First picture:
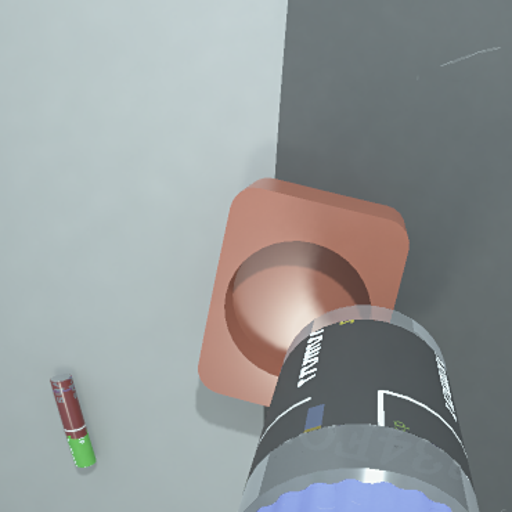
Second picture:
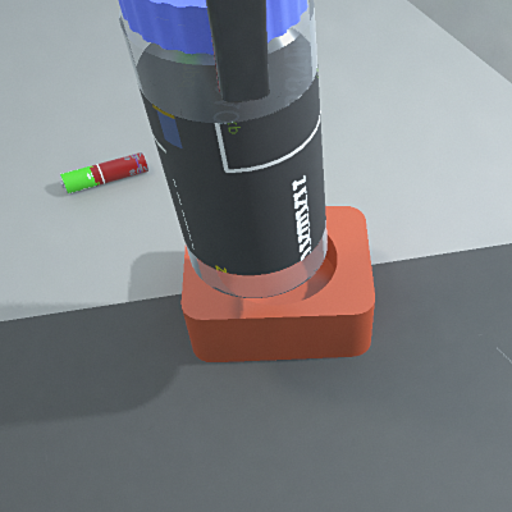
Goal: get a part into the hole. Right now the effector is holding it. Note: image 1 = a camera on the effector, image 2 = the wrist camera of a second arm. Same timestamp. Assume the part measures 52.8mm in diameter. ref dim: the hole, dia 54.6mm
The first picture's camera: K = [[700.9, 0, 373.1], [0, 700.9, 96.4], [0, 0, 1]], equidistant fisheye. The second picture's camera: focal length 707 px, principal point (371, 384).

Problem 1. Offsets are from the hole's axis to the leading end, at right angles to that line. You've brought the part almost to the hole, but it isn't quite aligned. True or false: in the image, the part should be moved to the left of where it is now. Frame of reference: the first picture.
True

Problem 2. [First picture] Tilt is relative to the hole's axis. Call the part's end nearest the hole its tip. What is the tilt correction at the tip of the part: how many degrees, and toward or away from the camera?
3° away from the camera

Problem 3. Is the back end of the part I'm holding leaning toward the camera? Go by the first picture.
No.

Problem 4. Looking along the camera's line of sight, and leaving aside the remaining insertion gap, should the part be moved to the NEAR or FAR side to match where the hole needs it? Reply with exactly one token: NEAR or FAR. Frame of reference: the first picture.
NEAR

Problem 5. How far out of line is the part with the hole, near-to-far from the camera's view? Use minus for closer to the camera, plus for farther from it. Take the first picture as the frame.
+6.8 mm
